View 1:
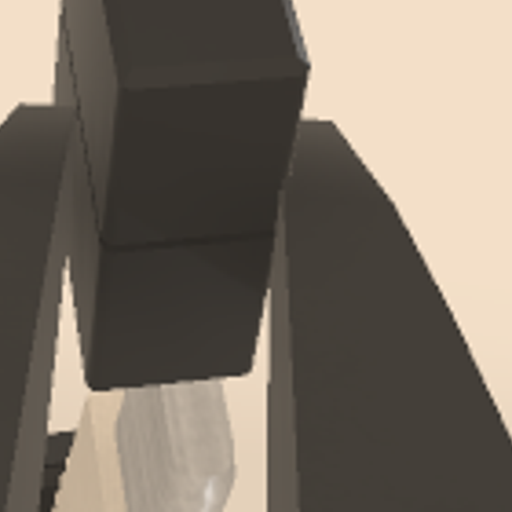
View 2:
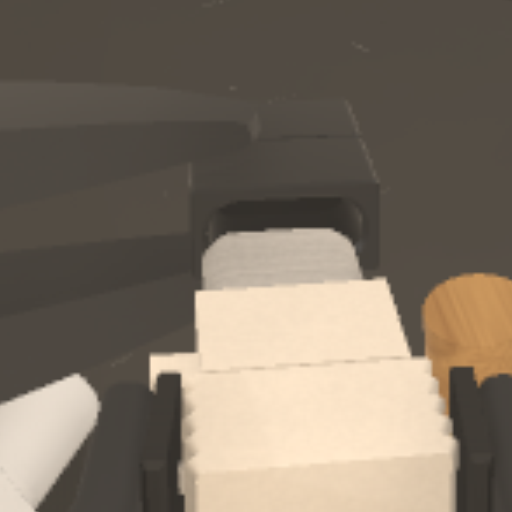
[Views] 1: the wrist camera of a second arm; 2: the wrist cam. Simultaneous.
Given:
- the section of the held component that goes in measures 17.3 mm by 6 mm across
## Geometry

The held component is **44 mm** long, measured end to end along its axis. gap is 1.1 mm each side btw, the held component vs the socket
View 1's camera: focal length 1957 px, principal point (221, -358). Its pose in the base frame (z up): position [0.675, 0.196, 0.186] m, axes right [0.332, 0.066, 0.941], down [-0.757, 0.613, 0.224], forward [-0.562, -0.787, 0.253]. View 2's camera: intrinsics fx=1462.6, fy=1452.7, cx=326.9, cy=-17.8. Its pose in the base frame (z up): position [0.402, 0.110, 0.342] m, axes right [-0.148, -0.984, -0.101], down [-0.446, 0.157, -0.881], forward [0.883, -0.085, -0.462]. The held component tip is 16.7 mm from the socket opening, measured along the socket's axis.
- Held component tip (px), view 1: (192, 391)
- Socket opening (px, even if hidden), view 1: (146, 250)
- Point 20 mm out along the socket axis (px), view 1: (127, 395)
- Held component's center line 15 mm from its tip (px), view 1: (159, 487)
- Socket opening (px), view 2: (286, 231)
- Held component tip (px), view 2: (277, 250)
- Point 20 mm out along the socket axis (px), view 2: (300, 301)
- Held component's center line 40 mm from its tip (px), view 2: (320, 475)
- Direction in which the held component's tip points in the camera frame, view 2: [-0.13, -0.33, 0.94]
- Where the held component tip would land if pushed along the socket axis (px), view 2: (267, 196)
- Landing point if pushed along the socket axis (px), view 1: (212, 268)
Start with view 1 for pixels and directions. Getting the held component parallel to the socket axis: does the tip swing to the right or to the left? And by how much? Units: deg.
Left, 6°
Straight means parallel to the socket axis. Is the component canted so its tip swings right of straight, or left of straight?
Right
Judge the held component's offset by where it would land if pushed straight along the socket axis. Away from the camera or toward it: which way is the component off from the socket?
toward
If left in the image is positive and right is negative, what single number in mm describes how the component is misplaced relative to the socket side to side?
-5.4 mm
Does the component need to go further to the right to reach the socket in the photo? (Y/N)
N
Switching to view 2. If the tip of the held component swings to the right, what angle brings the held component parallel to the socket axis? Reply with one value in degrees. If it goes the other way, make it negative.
0
